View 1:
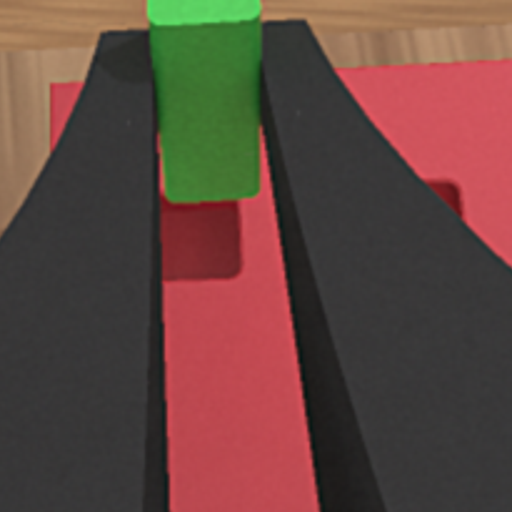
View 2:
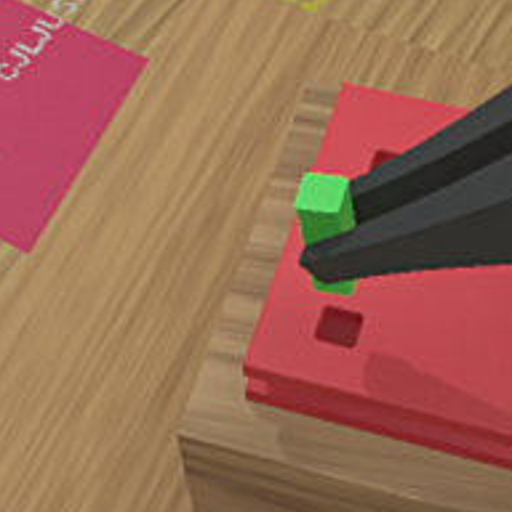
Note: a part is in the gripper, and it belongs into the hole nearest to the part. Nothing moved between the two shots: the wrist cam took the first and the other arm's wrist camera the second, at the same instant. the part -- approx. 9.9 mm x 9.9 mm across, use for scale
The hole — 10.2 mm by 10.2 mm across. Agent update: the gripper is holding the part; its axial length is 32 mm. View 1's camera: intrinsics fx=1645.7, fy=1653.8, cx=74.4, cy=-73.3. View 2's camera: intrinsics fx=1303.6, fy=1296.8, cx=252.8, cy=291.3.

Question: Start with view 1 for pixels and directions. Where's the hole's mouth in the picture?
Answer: (194, 234)
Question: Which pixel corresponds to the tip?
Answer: (210, 158)
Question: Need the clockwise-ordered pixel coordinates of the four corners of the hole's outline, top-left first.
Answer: (148, 193), (236, 189), (241, 276), (150, 280)
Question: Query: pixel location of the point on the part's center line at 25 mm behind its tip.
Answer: (203, 21)
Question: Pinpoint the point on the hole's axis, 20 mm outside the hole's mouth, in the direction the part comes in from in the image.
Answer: (183, 169)
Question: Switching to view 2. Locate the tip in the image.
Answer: (337, 276)
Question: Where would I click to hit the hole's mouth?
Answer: (339, 326)
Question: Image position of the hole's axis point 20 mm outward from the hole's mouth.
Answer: (341, 285)
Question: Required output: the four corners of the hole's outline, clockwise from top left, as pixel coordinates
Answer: (325, 304), (365, 314), (354, 349), (313, 338)
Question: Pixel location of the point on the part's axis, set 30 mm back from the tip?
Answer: (322, 198)
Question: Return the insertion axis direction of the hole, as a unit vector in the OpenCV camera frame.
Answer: [0.04, 0.50, 0.86]
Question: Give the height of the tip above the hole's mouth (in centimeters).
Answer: 1.88 cm
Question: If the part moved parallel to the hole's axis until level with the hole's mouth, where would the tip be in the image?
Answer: (336, 315)
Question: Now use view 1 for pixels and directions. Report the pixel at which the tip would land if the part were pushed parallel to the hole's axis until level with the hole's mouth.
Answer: (218, 219)
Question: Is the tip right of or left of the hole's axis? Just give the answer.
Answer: right
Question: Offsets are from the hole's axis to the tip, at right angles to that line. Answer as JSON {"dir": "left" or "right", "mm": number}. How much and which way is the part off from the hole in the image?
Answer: {"dir": "right", "mm": 2.9}
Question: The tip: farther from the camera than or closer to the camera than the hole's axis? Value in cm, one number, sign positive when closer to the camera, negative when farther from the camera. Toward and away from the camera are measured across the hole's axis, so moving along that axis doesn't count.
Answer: -0.14
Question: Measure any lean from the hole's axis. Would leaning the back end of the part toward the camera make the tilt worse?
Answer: No
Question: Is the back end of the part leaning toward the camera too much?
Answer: No
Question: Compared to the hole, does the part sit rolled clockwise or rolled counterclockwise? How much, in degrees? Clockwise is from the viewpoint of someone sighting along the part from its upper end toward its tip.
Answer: counterclockwise, 1.6°
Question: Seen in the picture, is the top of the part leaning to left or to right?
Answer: right
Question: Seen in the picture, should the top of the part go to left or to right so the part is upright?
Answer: left
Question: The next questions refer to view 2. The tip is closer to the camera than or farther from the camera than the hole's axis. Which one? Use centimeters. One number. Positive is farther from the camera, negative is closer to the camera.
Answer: +0.31
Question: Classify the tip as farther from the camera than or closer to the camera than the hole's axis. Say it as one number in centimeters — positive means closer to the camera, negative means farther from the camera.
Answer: -0.31
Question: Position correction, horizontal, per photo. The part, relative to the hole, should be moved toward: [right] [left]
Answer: Right
